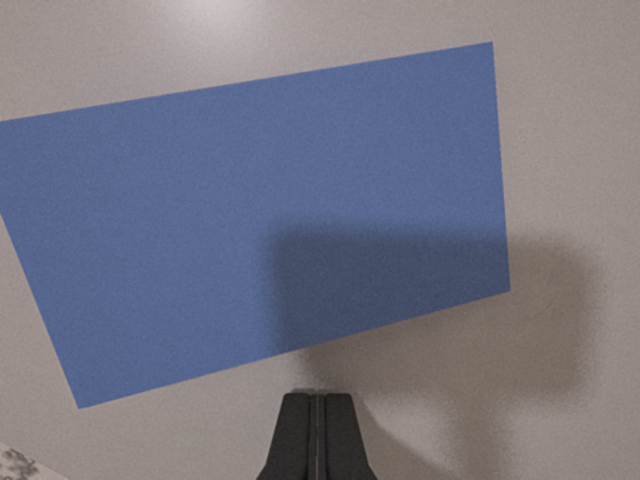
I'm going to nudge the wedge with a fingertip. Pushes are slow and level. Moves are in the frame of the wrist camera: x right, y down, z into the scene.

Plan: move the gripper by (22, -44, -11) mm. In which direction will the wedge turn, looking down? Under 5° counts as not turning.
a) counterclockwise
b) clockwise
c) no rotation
a

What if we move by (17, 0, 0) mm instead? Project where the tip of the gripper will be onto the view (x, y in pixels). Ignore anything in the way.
(382, 416)

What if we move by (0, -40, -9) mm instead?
(317, 262)

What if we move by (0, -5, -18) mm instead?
(316, 434)
